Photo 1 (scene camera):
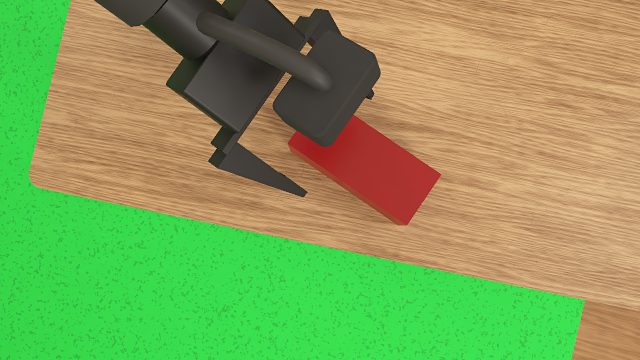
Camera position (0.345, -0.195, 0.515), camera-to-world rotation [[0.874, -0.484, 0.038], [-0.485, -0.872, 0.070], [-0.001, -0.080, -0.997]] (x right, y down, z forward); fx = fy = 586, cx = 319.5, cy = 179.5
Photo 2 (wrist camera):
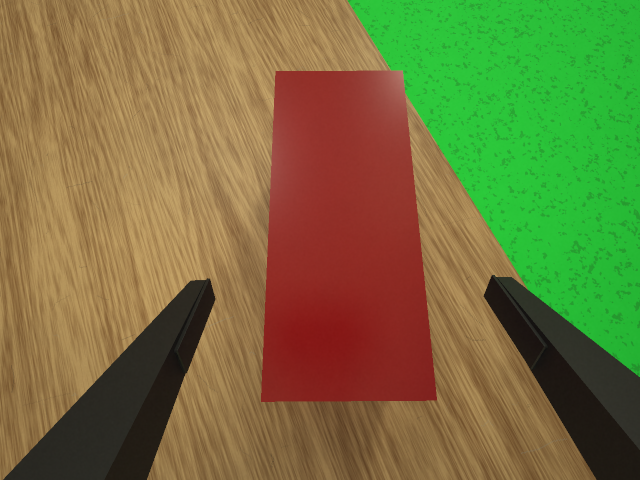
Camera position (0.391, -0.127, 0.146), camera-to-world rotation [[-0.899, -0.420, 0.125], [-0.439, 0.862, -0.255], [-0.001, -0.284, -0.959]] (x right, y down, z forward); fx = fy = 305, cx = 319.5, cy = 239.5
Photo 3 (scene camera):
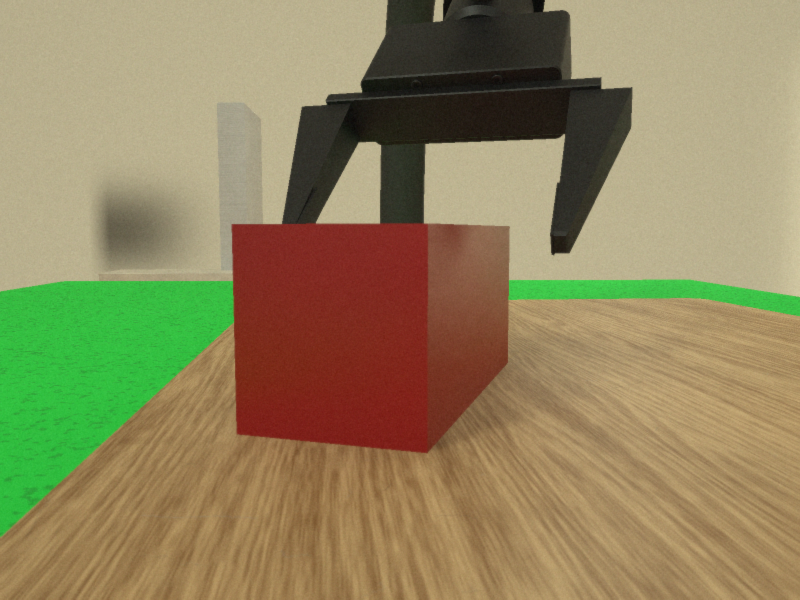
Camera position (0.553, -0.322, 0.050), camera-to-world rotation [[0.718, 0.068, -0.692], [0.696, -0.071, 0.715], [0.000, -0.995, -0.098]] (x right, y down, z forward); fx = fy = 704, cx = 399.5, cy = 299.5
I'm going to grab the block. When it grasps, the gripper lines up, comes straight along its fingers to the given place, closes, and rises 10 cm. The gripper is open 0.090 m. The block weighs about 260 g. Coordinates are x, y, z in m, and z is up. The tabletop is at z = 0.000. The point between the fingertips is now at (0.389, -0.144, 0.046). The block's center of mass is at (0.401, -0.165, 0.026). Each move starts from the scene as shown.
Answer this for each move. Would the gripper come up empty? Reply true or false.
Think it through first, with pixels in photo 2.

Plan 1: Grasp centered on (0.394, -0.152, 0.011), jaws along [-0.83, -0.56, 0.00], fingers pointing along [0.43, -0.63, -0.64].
Open fingertips: (239, 289) and (437, 261)
Their height above the table: 0.011 m
Way in: clear.
The fingers overlap it by 0.061 m from their tips.
Width at the pads: 0.051 m
Once gripped, the pads press on it head-on.
Weight: about 260 g
Center of mass: (338, 233)
The pads can hold that.
Answer: false

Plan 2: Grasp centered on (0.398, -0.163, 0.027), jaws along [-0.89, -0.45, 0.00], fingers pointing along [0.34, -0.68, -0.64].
Open fingertips: (233, 239) and (454, 237)
Their height above the table: 0.027 m
Way in: clear.
The fingers overlap it by 0.044 m from their tips.
Width at the pads: 0.048 m
Once gripped, the pads press on it head-on.
Weight: about 260 g
Center of mass: (338, 233)
The pads can hold that.
Answer: false

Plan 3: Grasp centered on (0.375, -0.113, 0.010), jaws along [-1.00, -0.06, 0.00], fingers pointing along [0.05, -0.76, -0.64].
Open fingertips: (242, 336) and (447, 428)
Their height above the table: 0.010 m
Way in: clear.
The fingers overlap it by 0.015 m from their tips.
They meet a corner or a slope.
That's too steep for friction to hold.
Answer: true

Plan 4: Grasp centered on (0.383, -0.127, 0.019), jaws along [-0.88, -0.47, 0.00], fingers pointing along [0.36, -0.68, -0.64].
Open fingertips: (226, 342) and (452, 335)
Their height above the table: 0.019 m
Way in: clear.
The fingers overlap it by 0.025 m from their tips.
Width at the pads: 0.049 m
Once gripped, the pads press on it head-on.
Weight: about 260 g
Center of mass: (338, 233)
The pads can hold that.
Answer: false

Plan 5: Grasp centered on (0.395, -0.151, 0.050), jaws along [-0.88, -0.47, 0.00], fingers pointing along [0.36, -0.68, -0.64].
Open fingertips: (204, 259) and (481, 250)
Their height above the table: 0.050 m
Way in: clear.
The fingers overlap it by 0.009 m from their tips.
Width at the pads: 0.048 m
Once gripped, the pads press on it head-on.
Weight: about 260 g
Center of mass: (338, 233)
The pads can hold that.
Answer: false

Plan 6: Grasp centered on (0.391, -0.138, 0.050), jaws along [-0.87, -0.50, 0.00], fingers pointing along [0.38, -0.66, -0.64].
Open fingertips: (189, 307) and (479, 288)
Their height above the table: 0.050 m
Way in: clear.
The fingers overlap it by 0.008 m from their tips.
Width at the pads: 0.049 m
Once gripped, the pads press on it about 5° from head-on.
Weight: about 260 g
Center of mass: (338, 233)
The pads can hold that.
Answer: false

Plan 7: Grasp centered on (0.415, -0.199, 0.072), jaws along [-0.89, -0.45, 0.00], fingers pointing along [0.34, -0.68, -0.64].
Open fingertips: (205, 73) and (503, 70)
Their height above the table: 0.072 m
Way in: clear.
Between the pads: nothing. They close 0.022 m to the side of it.
Answer: true

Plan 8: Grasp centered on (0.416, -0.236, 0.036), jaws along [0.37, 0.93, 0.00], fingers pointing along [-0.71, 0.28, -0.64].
Open fingertips: (302, 135) and (445, 25)
Their height above the table: 0.036 m
Way in: a finger hits the block at (274, 87).
Answer: true
